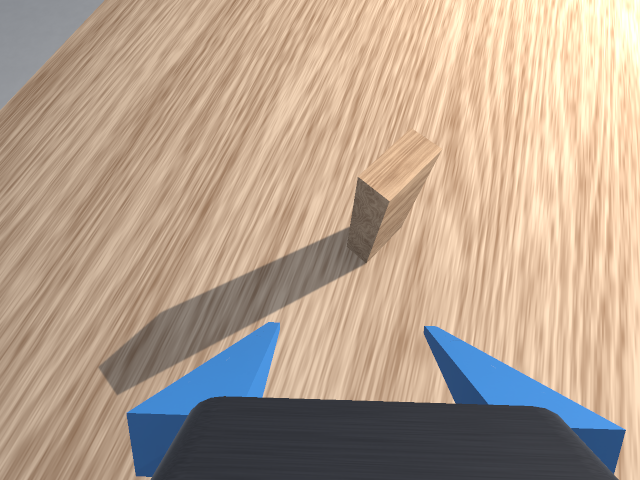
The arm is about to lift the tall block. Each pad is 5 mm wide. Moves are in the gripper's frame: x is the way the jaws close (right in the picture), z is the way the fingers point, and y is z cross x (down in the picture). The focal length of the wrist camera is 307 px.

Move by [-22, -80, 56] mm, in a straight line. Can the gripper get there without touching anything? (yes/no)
no
